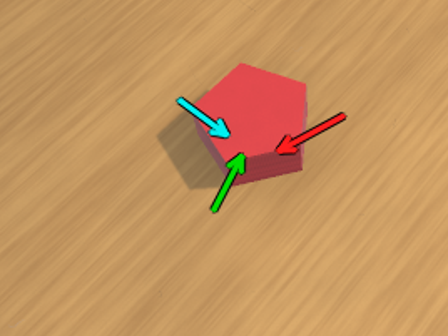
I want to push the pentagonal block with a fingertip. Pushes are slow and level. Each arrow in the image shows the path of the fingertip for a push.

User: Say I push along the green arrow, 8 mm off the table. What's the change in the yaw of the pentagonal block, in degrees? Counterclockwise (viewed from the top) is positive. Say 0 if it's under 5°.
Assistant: 0
